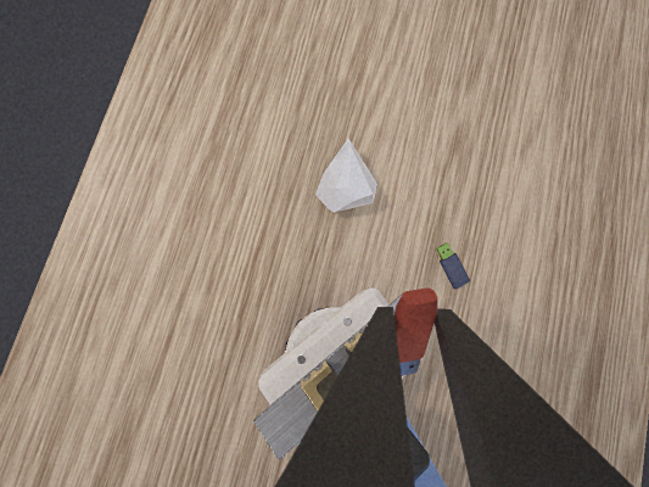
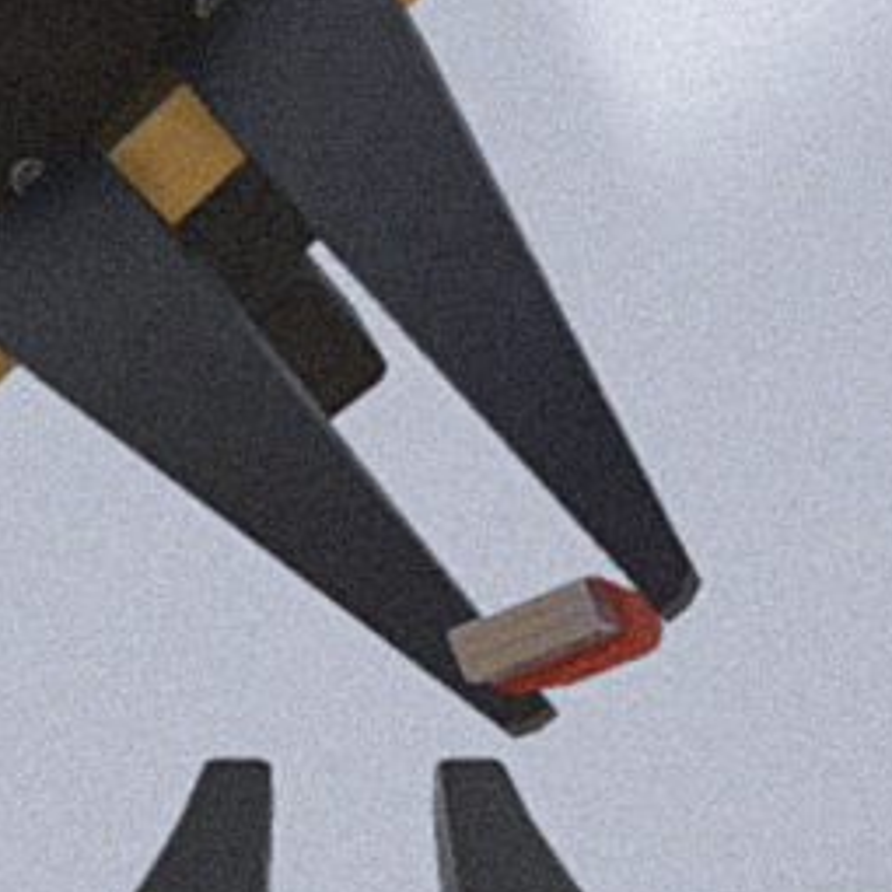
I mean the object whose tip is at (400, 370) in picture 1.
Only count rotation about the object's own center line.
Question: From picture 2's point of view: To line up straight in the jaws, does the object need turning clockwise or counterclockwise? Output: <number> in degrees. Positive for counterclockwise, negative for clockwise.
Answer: +18
